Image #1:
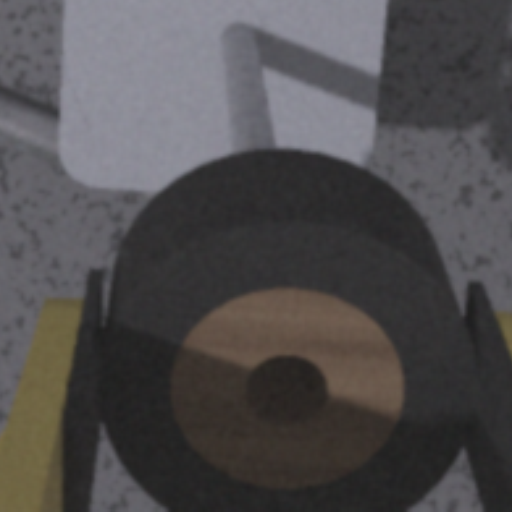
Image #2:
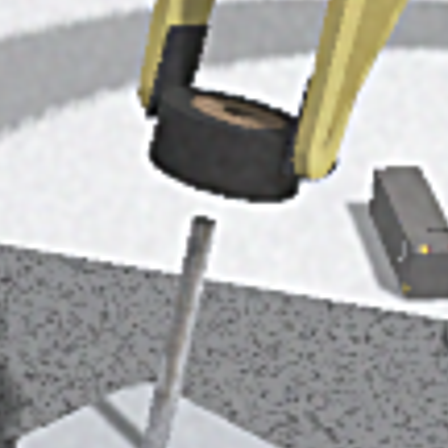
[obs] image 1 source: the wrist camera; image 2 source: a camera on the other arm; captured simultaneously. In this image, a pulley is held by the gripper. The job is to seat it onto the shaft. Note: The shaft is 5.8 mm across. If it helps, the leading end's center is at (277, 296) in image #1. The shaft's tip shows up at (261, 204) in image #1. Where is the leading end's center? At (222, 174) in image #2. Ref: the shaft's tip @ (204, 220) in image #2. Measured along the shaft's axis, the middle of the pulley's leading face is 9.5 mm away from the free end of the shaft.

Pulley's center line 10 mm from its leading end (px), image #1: (283, 357)
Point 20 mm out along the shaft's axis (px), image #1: (275, 301)
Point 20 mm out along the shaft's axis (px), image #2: (223, 136)
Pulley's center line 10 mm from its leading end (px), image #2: (233, 133)
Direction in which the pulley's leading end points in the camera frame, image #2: [-0.26, 0.96, 0.08]
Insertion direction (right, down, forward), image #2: [-0.22, 0.97, 0.11]
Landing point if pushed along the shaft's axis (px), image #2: (213, 213)
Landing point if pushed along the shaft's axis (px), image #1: (270, 251)
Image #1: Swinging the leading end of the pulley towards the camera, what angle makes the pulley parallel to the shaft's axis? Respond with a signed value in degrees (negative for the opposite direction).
-2
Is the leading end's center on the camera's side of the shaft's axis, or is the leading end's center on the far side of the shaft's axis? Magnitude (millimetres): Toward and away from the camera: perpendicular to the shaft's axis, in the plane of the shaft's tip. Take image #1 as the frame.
6.0 mm to the far side
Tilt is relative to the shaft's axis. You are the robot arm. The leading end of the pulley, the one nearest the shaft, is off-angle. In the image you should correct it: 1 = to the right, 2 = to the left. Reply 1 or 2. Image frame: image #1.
2
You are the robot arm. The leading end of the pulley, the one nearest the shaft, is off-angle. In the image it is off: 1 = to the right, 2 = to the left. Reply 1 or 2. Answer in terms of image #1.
1
